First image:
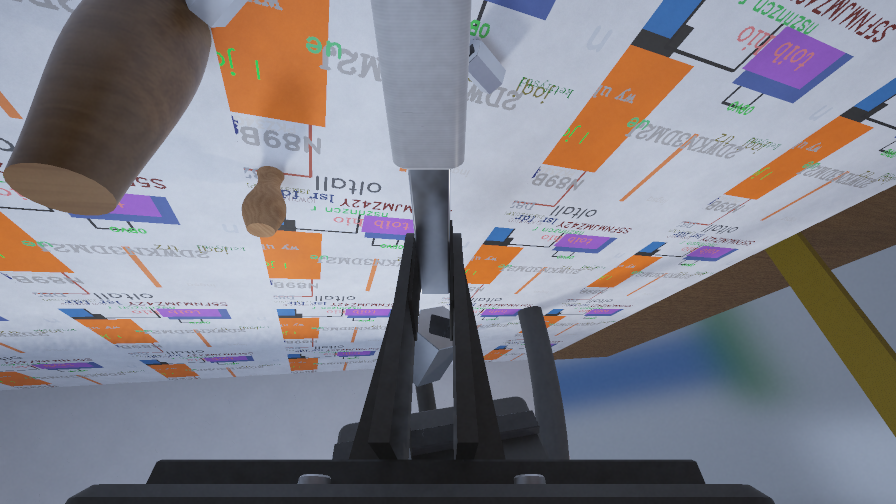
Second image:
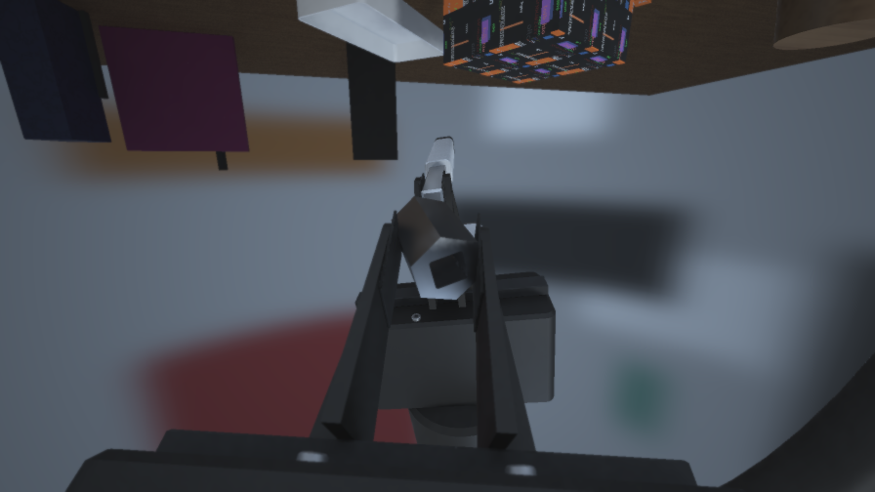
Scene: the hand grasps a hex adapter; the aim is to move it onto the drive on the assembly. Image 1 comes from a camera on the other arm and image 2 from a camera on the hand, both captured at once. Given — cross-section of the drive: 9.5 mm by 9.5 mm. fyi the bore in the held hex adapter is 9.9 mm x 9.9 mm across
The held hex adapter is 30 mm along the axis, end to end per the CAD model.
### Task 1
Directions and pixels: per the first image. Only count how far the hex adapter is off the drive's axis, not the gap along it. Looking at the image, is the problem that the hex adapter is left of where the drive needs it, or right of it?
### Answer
It's right of it.
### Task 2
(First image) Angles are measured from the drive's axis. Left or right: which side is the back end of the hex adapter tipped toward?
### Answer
Left
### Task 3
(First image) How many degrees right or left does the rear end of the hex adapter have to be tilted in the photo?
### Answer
20° right.
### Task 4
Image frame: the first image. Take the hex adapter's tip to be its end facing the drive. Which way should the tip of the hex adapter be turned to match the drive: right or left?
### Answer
Left
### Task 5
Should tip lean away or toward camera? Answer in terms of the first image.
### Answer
toward
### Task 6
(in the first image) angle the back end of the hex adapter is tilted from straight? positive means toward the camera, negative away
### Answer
+7°
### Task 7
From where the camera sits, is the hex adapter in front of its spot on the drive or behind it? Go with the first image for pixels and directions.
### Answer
behind
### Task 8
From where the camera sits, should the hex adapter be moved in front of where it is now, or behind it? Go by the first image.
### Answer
in front
